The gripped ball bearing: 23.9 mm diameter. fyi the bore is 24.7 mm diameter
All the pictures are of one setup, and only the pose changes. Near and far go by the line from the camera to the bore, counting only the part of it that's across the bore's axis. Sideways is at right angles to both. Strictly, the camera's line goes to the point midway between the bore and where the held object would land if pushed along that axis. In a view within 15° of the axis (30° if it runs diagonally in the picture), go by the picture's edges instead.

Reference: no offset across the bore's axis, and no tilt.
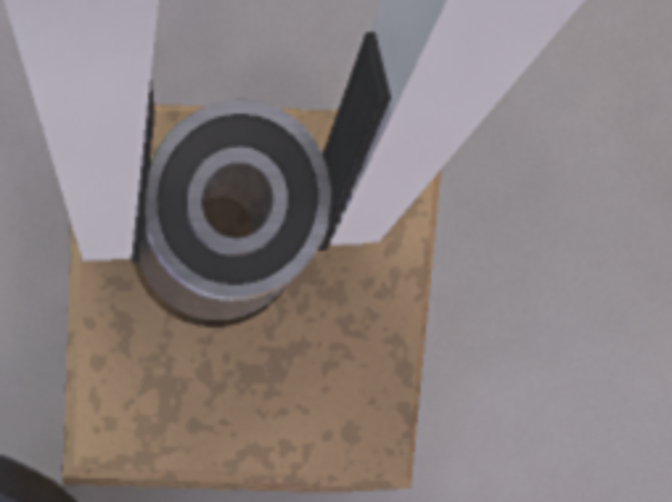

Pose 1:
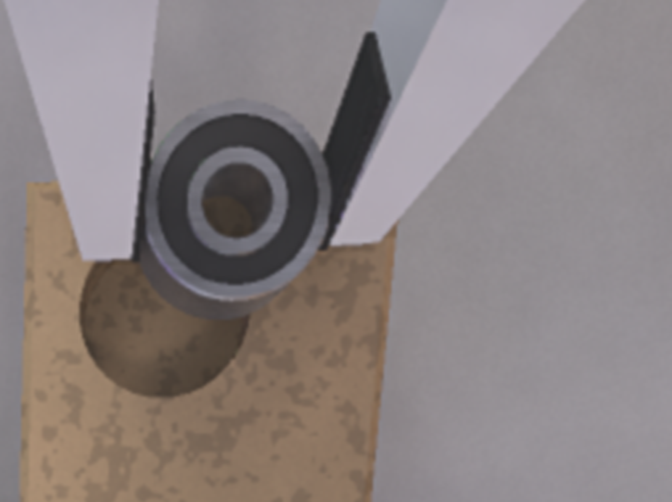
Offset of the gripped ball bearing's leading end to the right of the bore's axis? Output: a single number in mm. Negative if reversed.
5.2

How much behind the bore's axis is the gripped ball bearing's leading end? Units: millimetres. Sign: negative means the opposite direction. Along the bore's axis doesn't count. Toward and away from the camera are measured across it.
11.3
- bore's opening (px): [163, 310]
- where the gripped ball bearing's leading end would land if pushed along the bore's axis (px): [218, 236]

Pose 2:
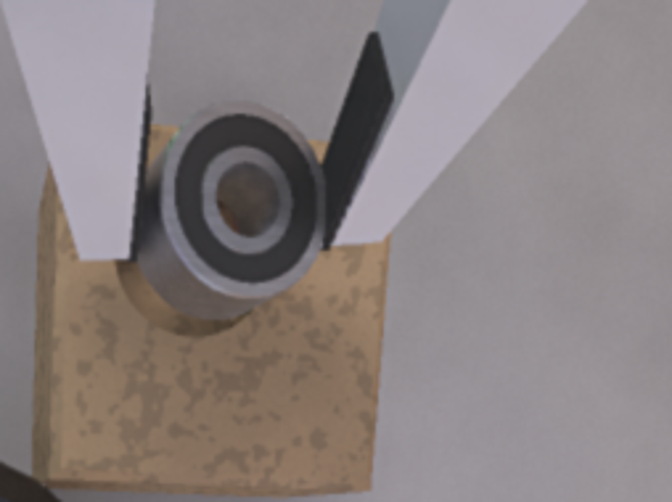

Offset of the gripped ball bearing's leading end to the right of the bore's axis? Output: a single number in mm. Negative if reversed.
-0.3

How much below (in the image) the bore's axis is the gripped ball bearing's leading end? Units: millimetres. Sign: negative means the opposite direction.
0.1
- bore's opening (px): [194, 252]
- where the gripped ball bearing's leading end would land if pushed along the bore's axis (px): [192, 252]

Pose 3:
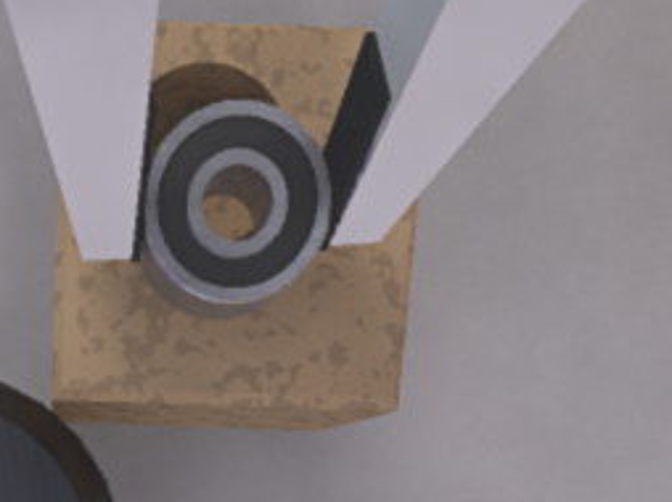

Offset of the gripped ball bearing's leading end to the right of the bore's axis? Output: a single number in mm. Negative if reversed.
6.7

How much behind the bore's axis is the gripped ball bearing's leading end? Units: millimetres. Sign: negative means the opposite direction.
-9.5
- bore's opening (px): [204, 156]
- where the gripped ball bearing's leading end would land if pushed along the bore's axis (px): [213, 241]

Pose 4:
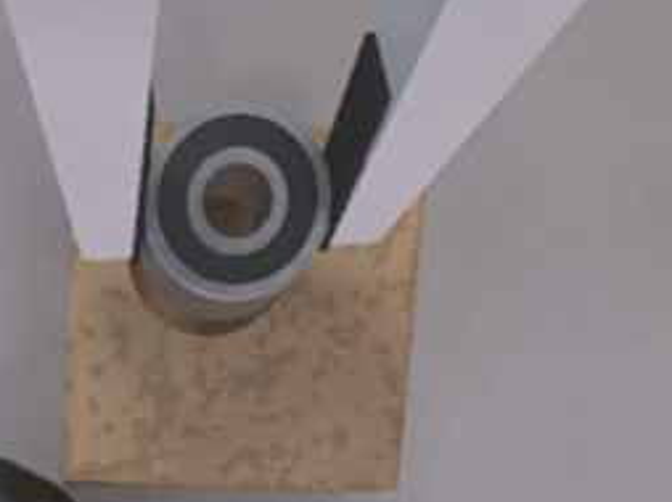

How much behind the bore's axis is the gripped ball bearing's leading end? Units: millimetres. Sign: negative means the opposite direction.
0.3
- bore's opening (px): [210, 250]
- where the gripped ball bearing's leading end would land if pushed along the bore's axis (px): [210, 247]
